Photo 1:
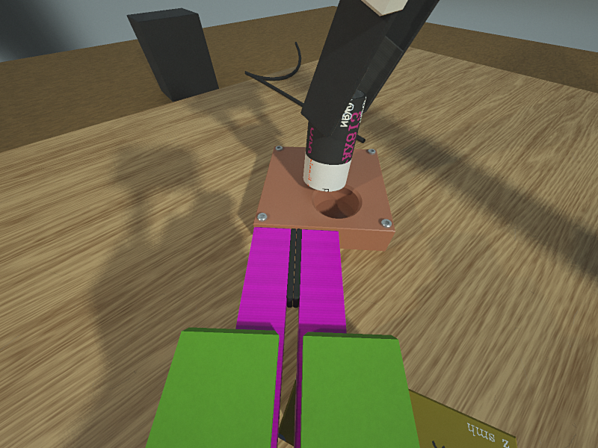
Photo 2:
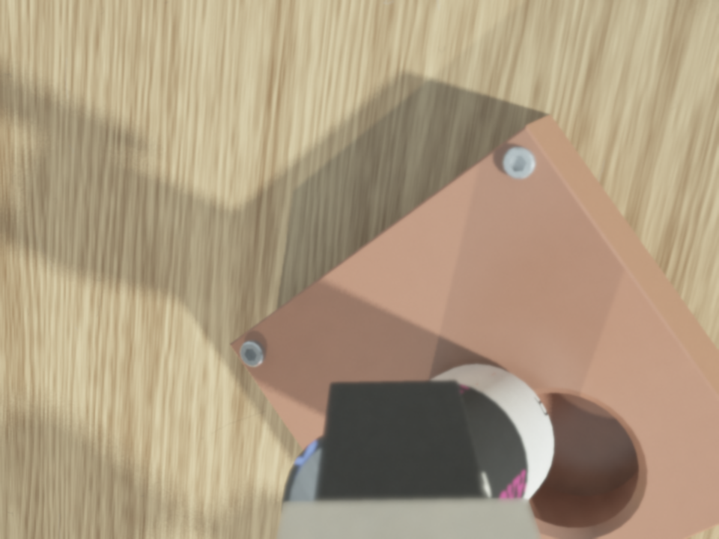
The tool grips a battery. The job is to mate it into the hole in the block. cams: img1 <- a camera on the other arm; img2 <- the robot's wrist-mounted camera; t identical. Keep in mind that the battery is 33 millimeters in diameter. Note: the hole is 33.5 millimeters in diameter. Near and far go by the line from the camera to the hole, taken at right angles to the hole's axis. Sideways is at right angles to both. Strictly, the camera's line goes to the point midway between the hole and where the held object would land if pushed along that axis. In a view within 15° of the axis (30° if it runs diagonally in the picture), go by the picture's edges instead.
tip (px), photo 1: [324, 179]
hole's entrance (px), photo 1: [336, 199]
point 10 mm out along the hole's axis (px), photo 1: [338, 189]
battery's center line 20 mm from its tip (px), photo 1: [328, 155]
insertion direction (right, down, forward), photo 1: [0.01, 0.63, 0.77]
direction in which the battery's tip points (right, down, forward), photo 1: [-0.08, 0.75, 0.66]
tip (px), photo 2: [481, 436]
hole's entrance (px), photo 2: [560, 465]
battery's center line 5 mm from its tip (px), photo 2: [474, 441]
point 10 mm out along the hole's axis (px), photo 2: [551, 486]
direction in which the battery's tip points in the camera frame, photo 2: [0.43, -0.07, 0.90]
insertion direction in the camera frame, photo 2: [0.39, -0.25, 0.89]
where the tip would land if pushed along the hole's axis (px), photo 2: [487, 426]
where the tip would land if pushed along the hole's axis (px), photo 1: [324, 184]

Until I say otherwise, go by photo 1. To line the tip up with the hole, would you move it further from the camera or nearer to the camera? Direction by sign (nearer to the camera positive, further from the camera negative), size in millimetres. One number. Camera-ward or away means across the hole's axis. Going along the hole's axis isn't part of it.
15

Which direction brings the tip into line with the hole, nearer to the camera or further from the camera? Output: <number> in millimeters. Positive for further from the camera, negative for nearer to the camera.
-15

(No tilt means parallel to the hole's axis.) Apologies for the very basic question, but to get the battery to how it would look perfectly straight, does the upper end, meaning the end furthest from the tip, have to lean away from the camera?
No

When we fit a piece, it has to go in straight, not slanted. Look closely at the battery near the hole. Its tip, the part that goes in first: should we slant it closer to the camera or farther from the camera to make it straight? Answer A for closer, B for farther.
B

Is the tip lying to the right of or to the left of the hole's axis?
left

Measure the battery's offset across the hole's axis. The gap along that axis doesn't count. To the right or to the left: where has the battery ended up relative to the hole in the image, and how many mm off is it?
To the left, 11 mm

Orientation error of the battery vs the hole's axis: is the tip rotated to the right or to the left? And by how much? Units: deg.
3° left

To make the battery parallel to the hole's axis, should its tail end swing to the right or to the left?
left

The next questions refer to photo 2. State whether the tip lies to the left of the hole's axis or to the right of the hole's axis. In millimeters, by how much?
18 mm left

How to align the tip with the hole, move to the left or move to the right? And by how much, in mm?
18 mm right
